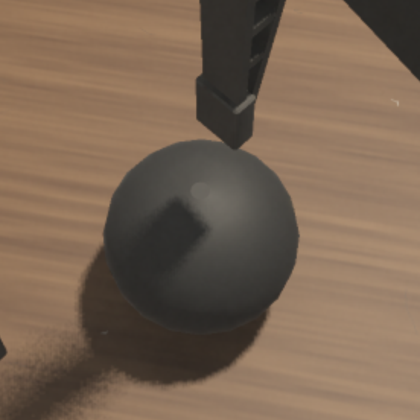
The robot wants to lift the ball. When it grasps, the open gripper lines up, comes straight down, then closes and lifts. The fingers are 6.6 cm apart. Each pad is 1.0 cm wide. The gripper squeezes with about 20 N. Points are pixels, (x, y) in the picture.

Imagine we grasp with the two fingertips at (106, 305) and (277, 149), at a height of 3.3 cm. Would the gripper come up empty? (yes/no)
no
